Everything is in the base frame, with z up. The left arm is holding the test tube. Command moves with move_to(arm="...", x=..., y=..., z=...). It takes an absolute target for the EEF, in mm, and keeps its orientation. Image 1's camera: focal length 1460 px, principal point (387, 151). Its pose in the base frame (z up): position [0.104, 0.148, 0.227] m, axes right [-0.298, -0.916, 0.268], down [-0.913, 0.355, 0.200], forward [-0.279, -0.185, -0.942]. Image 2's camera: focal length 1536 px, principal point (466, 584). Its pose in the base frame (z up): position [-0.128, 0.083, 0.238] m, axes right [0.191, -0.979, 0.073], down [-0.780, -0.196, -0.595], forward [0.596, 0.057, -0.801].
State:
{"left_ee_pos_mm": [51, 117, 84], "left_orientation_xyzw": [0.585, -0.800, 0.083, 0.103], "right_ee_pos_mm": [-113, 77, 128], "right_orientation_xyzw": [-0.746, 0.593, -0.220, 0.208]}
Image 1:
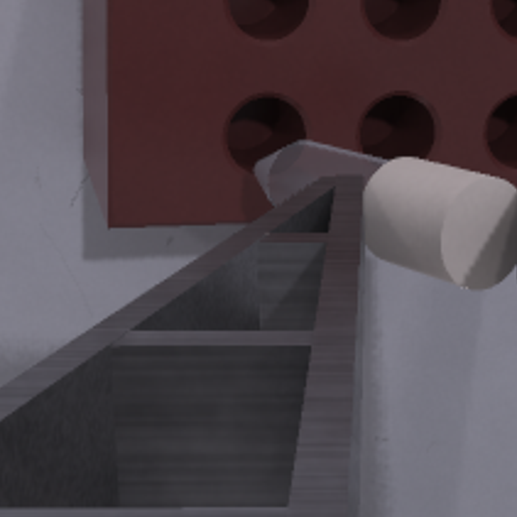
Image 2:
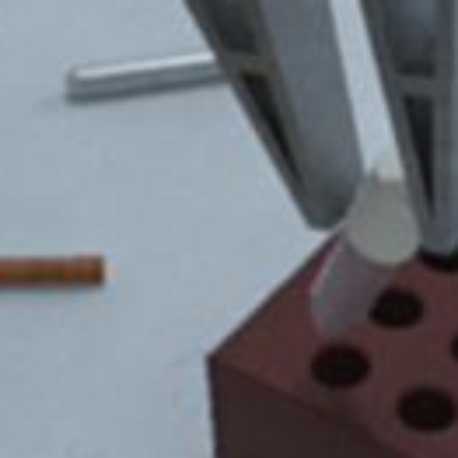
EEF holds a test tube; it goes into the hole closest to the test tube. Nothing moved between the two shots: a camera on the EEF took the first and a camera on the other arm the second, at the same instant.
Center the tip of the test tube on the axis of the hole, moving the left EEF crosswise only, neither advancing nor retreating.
move_to(arm="left", x=52, y=114, z=84)
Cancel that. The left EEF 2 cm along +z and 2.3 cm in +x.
move_to(arm="left", x=74, y=117, z=104)
